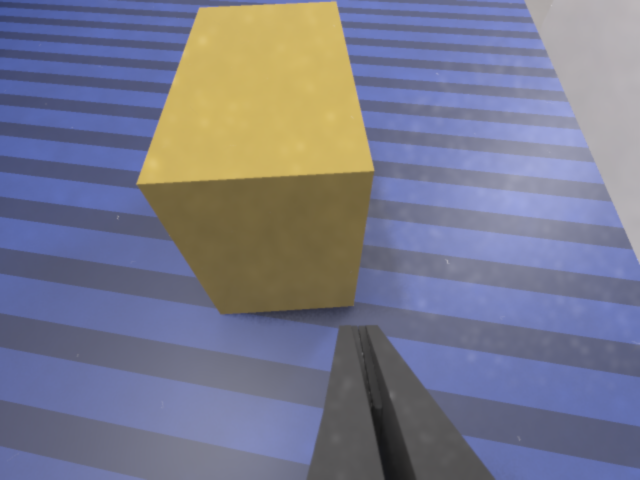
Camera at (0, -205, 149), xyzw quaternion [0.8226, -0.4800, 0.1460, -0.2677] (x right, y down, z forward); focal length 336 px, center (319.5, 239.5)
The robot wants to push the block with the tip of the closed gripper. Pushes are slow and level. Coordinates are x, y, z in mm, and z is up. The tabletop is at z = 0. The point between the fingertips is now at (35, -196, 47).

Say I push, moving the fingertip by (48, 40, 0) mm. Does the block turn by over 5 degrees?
Yes.

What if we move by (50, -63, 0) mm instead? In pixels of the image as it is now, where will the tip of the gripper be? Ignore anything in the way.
(601, 304)

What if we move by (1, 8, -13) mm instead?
(336, 341)

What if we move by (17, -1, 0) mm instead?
(381, 297)

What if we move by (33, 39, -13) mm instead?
(306, 239)
